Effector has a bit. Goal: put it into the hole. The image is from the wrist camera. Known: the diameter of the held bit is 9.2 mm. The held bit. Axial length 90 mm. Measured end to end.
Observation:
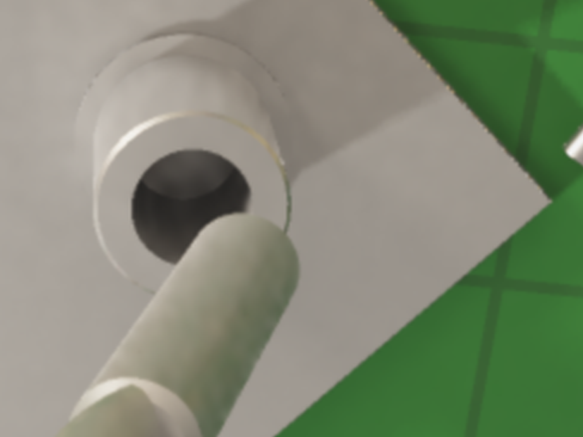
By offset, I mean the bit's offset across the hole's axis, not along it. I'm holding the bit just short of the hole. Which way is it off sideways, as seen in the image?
Right.
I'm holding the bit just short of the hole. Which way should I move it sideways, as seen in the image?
Left.
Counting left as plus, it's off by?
-3.8 mm
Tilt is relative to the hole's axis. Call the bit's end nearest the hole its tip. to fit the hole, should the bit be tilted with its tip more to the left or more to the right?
left
